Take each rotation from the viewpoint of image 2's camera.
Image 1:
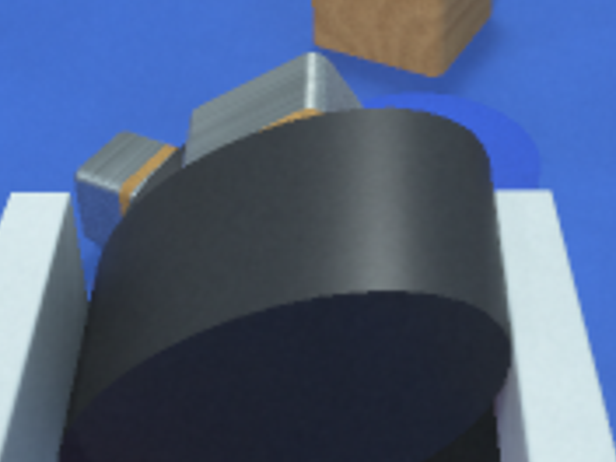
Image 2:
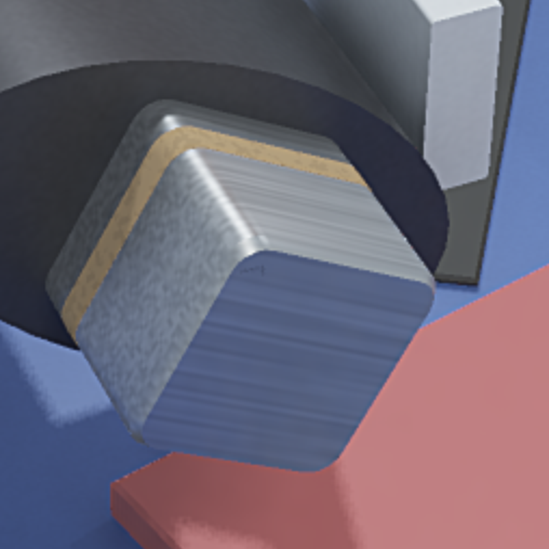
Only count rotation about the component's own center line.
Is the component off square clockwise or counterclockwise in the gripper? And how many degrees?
Clockwise, 31°
